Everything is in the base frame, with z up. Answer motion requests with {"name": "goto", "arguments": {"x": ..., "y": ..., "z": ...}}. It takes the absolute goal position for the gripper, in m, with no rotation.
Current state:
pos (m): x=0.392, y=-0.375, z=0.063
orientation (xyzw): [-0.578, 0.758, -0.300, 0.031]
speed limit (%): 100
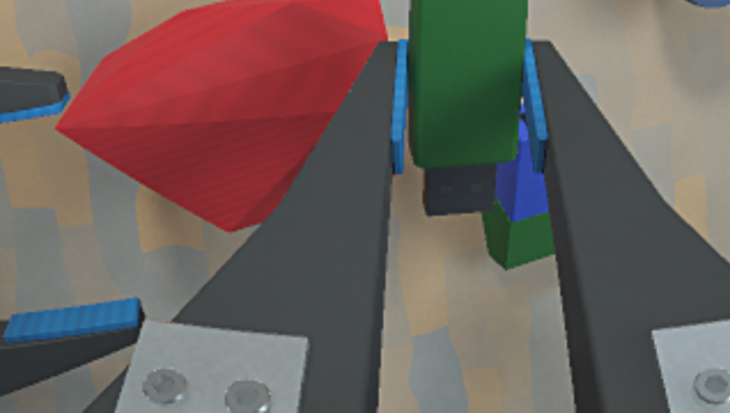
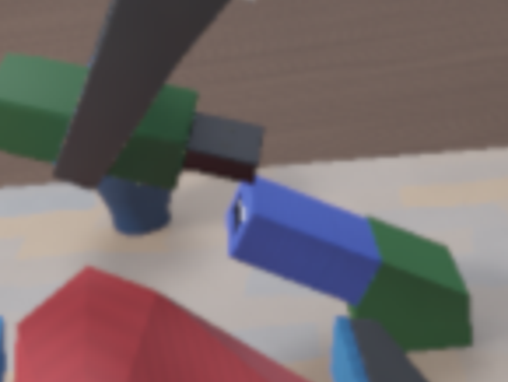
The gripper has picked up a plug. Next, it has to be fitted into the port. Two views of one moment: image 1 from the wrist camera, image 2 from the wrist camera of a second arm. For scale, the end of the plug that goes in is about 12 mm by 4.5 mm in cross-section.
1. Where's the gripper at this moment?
x=0.392, y=-0.375, z=0.063
